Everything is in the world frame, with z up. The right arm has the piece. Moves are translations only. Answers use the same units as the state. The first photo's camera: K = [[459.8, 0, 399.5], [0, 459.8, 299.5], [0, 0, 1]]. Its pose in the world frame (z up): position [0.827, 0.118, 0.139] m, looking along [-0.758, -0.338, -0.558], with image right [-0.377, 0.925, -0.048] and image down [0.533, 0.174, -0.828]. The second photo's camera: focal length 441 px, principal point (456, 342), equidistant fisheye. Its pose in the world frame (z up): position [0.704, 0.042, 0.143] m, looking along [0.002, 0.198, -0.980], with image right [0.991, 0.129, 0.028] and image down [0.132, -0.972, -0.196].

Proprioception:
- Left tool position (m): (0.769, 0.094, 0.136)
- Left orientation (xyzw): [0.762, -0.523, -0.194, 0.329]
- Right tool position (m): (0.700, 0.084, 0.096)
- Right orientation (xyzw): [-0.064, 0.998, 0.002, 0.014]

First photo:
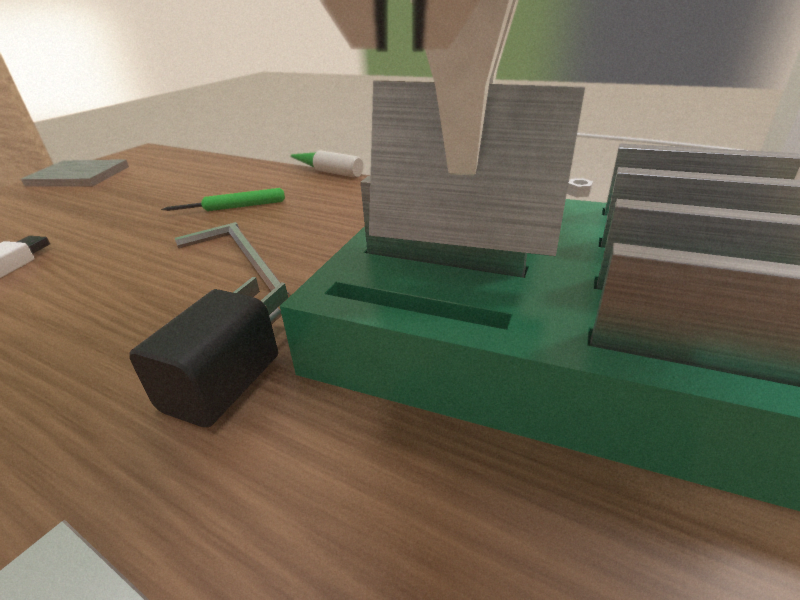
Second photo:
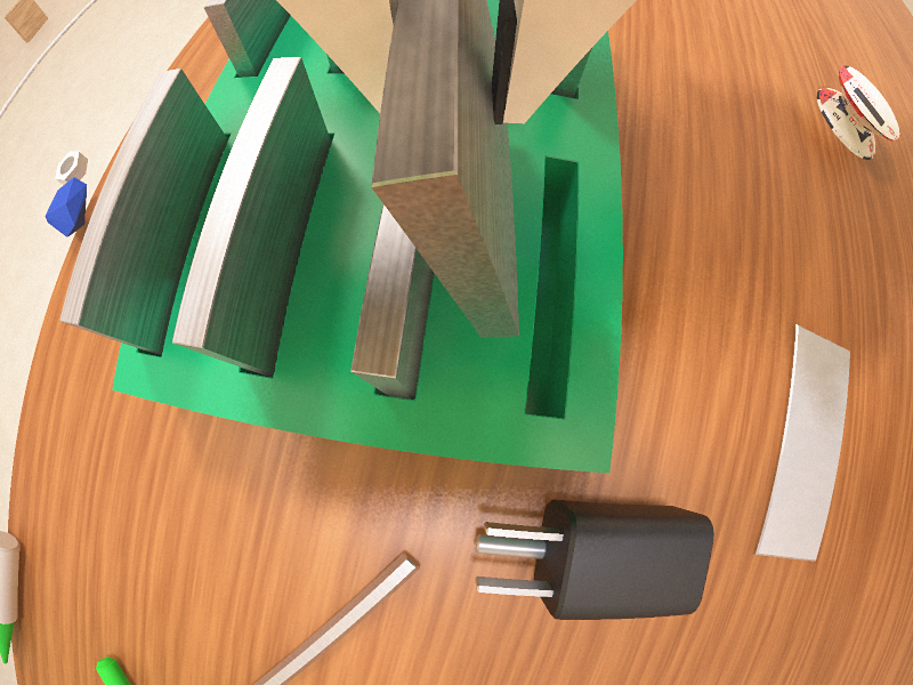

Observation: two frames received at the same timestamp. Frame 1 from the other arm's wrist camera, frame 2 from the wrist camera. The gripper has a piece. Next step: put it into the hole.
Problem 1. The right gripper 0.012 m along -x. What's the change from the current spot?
(-0.012, 0.000, 0.000)

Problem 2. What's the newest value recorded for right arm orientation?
[-0.064, 0.998, 0.002, 0.014]
